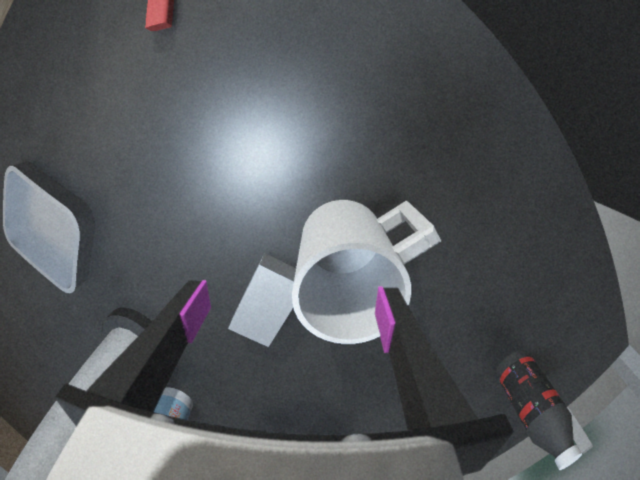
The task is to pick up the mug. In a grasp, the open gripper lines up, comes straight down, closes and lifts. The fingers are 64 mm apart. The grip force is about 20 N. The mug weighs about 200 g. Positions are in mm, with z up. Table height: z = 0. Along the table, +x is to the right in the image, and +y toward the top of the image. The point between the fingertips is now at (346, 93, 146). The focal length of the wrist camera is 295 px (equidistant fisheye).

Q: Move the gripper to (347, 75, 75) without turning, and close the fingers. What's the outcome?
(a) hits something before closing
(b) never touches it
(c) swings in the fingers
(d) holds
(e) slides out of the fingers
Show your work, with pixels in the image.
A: Open fingertips: (252, 258) and (355, 260)
Their height above the table: 75 mm
Way in: clear.
The fingers overlap it by 20 mm from their tips.
Width at the pads: 9 mm
Once gripped, the pads press on it about 5° from head-on.
Weight: about 200 g
Center of mass: (353, 255), 36 mm horizontally from the middle of where it's gripped
The pads can hold that.
Answer: d
